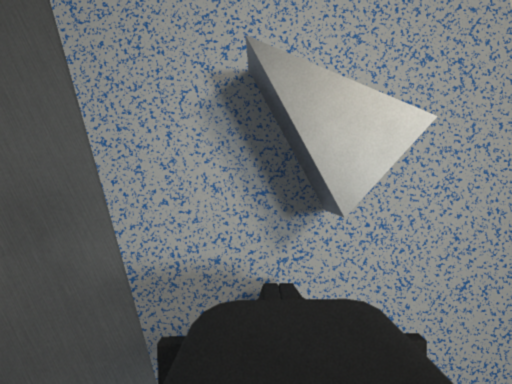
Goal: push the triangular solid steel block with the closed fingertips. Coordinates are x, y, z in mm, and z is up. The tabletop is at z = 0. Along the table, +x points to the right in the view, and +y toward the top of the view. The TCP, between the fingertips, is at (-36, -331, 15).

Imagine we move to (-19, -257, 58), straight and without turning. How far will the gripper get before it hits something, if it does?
All the way
